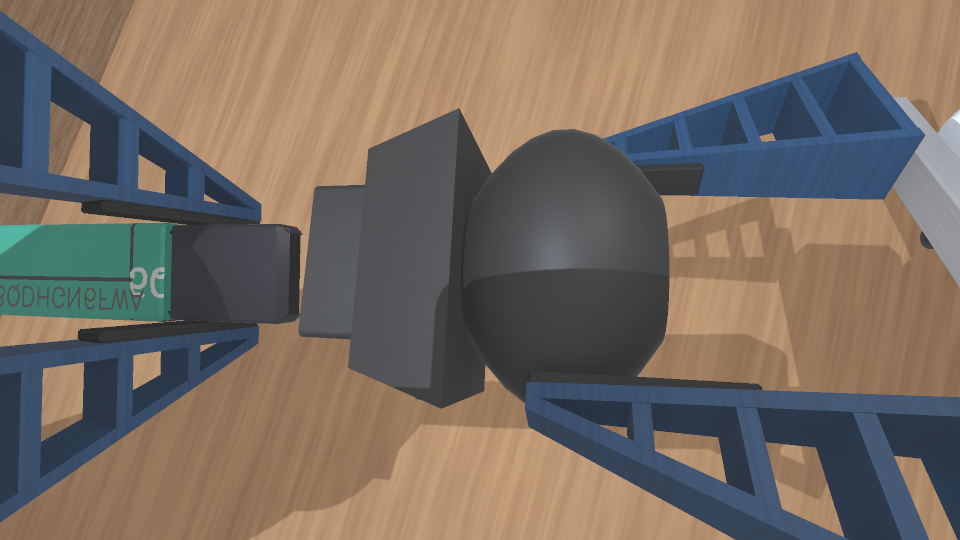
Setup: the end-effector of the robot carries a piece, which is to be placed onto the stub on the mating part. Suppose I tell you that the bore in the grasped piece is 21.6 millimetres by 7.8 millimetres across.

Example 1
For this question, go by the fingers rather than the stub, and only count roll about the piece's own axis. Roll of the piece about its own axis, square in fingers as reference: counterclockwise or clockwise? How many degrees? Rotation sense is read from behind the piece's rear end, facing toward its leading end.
counterclockwise, 31.0°

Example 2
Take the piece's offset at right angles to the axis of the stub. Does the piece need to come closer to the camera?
Yes.

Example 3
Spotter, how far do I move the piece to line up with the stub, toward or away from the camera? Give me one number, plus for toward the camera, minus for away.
+3.2 mm

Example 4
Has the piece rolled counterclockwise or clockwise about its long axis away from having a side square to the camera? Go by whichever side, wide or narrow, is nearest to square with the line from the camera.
clockwise

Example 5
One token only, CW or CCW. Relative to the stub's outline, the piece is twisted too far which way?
CW

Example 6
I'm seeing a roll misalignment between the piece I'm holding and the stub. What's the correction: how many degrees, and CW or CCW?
8.9° CCW

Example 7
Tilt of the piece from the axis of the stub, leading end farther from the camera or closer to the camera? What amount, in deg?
0.0°
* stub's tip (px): (294, 274)
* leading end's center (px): (328, 266)
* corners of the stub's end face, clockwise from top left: (287, 228), (303, 231), (301, 317), (285, 319)
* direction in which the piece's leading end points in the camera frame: [-0.98, -0.01, 0.22]
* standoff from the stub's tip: 6.3 mm
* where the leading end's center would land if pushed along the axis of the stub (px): (303, 265)
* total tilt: 0.0°
